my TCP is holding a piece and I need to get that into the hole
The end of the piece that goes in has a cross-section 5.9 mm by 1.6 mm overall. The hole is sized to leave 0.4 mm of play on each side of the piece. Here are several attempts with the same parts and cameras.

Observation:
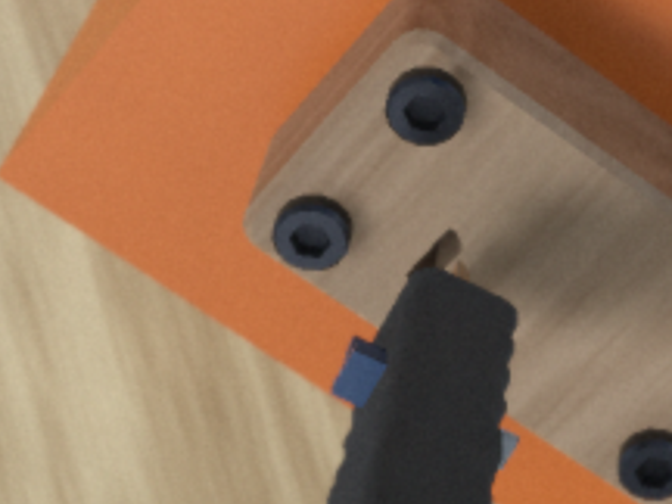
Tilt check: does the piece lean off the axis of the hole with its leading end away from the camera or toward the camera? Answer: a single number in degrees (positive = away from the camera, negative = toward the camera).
2
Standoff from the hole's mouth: 2.5 mm

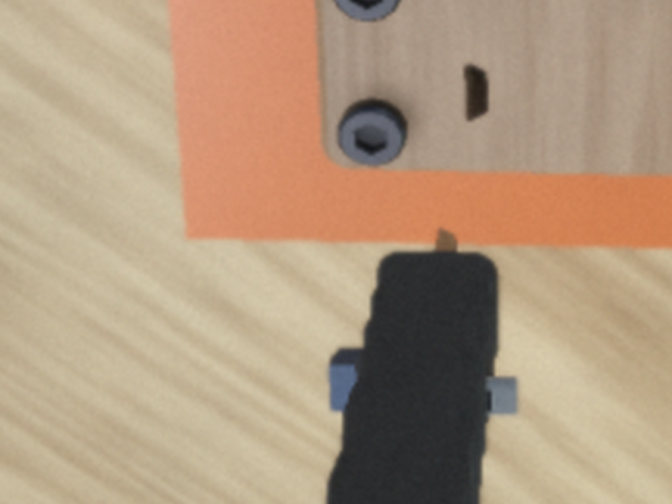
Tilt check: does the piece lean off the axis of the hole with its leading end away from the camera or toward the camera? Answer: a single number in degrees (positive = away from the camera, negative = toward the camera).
0
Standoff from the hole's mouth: 27.7 mm

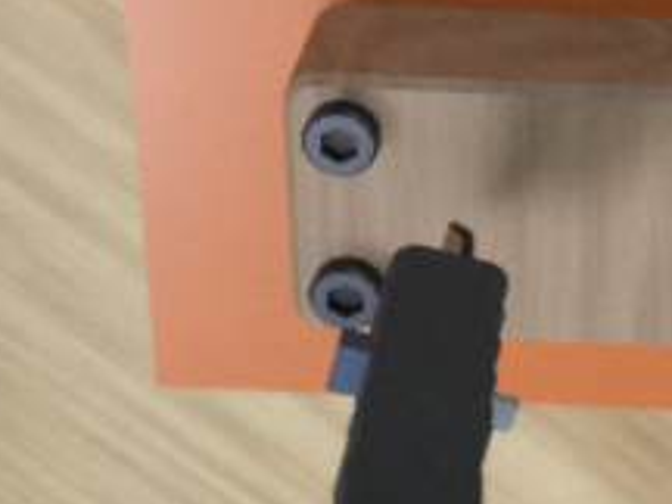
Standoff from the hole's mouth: 5.7 mm

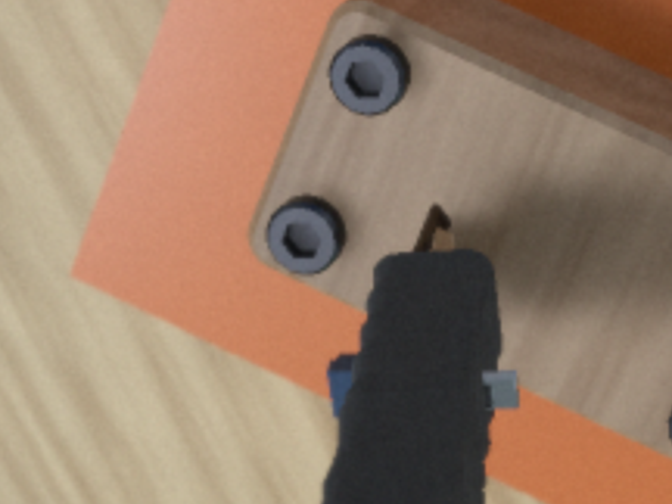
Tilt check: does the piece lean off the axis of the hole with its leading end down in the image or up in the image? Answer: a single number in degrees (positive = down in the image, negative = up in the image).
-11
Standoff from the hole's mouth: 0.7 mm

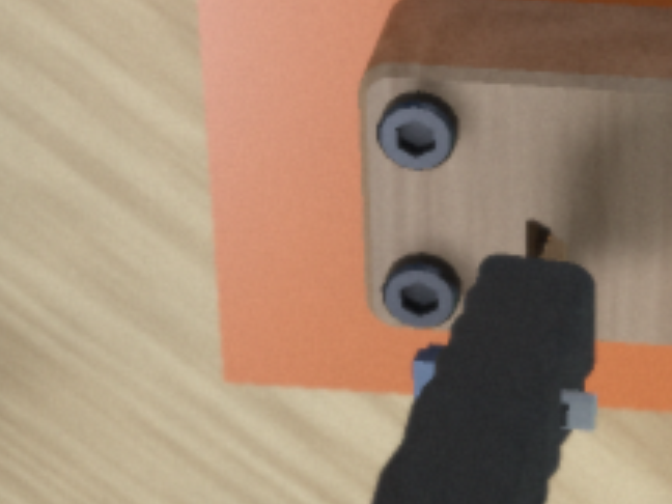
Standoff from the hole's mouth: 1.6 mm

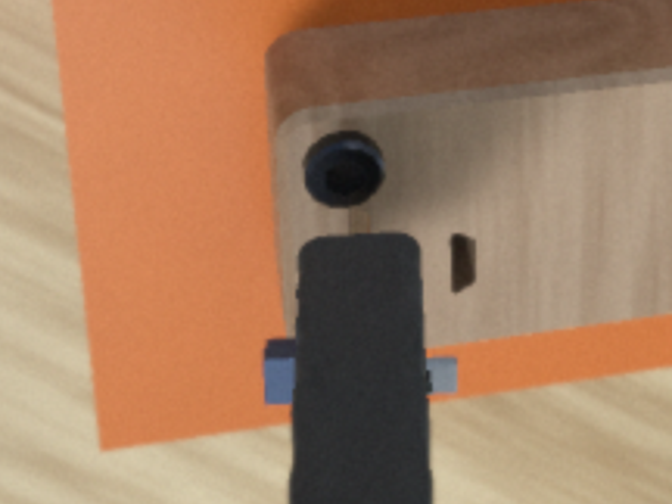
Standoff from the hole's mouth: 1.4 mm

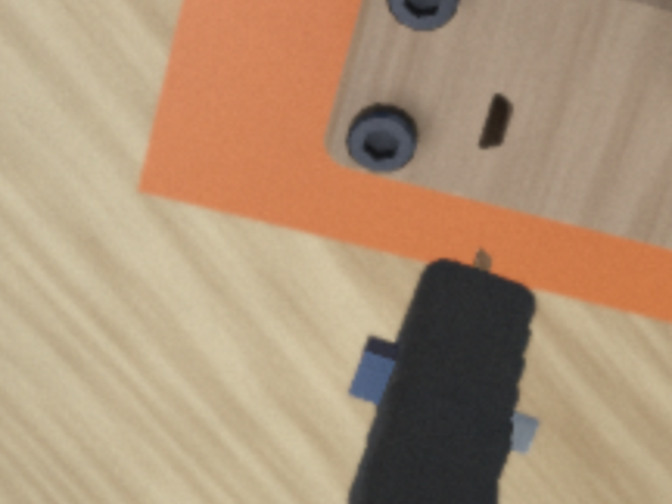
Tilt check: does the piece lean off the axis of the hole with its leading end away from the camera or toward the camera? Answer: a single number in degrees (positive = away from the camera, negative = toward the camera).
2
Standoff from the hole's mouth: 23.1 mm

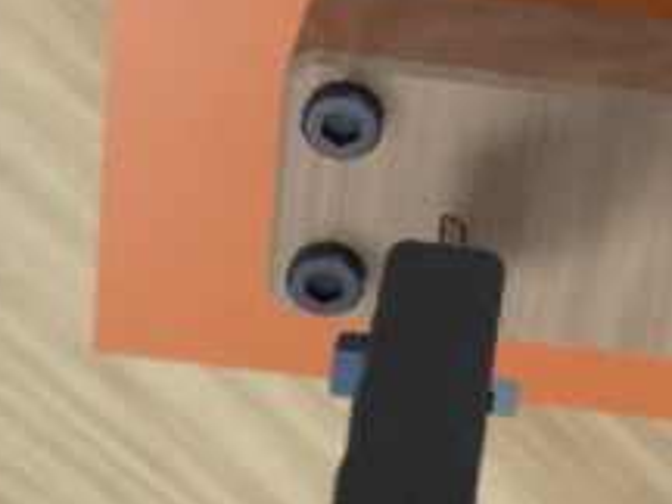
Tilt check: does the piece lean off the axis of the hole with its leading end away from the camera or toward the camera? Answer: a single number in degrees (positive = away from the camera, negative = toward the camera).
0
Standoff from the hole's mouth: 0.2 mm
